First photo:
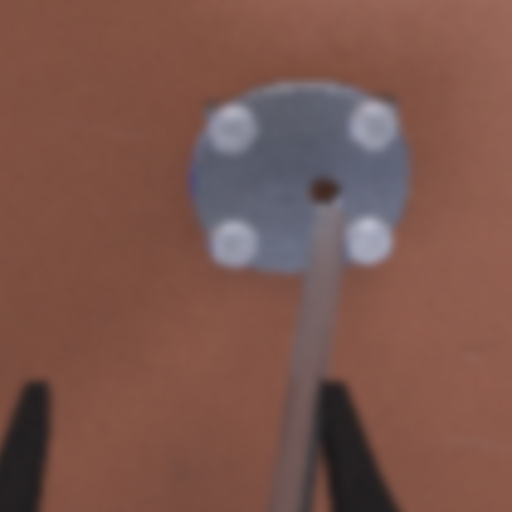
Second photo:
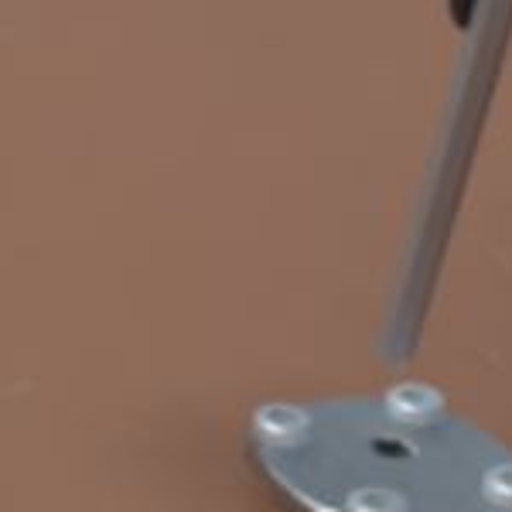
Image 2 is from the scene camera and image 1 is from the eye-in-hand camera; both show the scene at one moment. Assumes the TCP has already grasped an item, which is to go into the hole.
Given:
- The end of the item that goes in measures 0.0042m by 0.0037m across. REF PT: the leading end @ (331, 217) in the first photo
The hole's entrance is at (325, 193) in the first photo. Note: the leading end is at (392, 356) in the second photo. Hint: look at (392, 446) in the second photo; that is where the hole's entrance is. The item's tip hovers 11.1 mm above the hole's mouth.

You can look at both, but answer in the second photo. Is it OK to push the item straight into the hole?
Not yet. Tilt the item's back end 6 degrees left and 7 degrees away from the camera, pivoting on its leading end. Shift the item 2 mm right and 2 mm away from the camera. Then push it straight in.
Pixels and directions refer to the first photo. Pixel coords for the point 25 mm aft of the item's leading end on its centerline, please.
(316, 323)
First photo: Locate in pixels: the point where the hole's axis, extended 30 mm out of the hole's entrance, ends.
(346, 309)
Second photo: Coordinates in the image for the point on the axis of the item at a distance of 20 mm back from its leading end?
(440, 196)
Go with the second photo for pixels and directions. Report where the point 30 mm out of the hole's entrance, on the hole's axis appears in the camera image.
(436, 189)
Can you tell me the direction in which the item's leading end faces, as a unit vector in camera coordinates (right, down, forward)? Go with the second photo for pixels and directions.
[-0.18, 0.86, 0.48]
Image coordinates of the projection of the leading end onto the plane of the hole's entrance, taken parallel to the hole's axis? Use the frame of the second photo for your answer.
(376, 449)
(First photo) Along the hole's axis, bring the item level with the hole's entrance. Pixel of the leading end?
(323, 179)
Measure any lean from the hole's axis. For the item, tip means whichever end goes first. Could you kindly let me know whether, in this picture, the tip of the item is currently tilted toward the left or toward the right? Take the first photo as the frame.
The tip is tilted toward the right.
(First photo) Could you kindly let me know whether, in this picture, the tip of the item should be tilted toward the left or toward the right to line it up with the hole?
The tip should be tilted toward the left.
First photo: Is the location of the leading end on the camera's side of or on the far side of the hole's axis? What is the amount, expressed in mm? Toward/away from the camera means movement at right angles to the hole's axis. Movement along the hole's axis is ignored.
2 mm to the camera's side
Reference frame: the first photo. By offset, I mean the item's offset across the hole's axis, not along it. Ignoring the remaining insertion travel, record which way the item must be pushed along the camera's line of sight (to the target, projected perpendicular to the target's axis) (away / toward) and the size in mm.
Away, 2 mm
